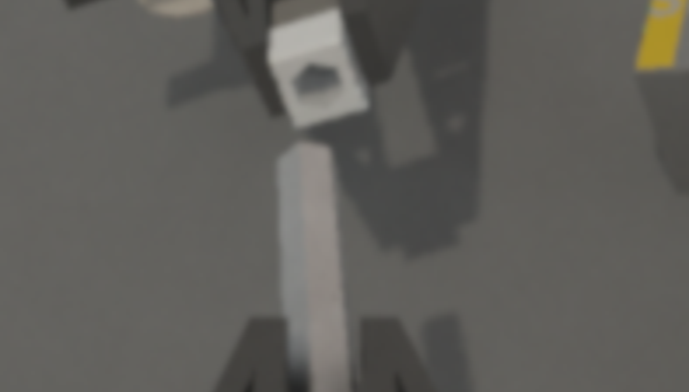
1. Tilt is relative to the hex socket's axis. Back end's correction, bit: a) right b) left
b
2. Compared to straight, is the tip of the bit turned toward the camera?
Yes
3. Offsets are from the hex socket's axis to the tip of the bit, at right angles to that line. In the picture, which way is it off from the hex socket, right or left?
left
